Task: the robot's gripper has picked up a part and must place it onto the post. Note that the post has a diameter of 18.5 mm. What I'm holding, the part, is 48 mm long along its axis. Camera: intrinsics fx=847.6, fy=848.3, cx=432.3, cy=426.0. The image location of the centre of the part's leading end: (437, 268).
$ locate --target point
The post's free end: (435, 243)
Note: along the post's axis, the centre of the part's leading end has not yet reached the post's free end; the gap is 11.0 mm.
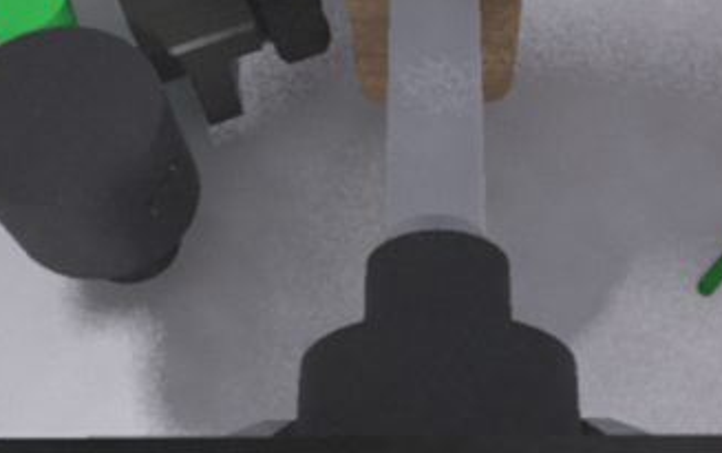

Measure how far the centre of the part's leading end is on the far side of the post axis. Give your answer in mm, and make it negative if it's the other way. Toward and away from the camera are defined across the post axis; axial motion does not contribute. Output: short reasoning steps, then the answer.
Leading end at (437, 268), post at (435, 243)
Gap along the axis ≈ 11.0 mm
Pushed straight on, it lands at (437, 212)
Its miss has a component of 30.5 px towards the camera
Scale that way ≈ 3.16 px/mm
Offset = 30.5 / 3.16 = 9.7 mm
Answer: -9.7
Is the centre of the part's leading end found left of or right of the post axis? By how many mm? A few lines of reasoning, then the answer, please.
Leading end at (437, 268), post at (435, 243)
Gap along the axis ≈ 11.0 mm
Pushed straight on, it lands at (437, 212)
Its miss has a component of 2.1 px right
Scale that way ≈ 5.63 px/mm
Offset = 2.1 / 5.63 = 0.4 mm
Answer: Right, 0.4 mm
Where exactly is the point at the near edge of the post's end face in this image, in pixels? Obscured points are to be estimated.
(435, 214)
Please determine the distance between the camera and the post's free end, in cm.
15.9 cm
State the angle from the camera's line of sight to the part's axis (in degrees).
60°
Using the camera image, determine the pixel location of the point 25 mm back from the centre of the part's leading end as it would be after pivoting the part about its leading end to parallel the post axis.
(438, 407)
